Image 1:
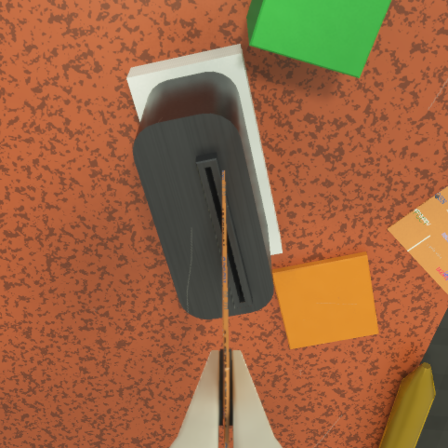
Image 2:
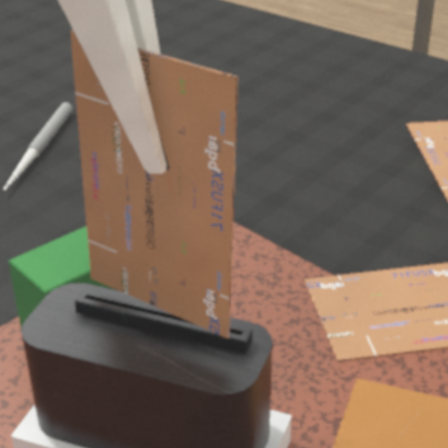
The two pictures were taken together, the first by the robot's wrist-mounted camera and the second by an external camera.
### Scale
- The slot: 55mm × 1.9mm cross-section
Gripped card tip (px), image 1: x=223, y=242
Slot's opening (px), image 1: x=226, y=239
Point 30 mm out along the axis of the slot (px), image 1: x=225, y=292
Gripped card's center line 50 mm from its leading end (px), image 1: x=225, y=345
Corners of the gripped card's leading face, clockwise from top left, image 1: x=222, y=174, x=224, y=174, x=225, y=302, x=222, y=302
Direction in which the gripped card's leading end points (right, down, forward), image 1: [-0.01, -0.54, 0.84]
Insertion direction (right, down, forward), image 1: [0.00, -0.52, 0.85]
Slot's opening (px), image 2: x=161, y=314
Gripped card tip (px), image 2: x=157, y=306
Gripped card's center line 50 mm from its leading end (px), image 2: x=153, y=171
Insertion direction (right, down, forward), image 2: [0.03, 0.80, 0.60]
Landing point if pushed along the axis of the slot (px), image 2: x=157, y=314
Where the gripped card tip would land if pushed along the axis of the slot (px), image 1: x=223, y=237

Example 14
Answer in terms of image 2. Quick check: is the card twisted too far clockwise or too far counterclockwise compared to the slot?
clockwise

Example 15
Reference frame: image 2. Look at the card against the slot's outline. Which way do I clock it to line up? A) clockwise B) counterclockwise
B

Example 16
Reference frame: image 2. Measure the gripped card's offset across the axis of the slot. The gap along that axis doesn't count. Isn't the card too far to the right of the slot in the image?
No

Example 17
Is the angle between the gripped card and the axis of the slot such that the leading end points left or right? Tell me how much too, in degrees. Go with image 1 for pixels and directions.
Left, 1°
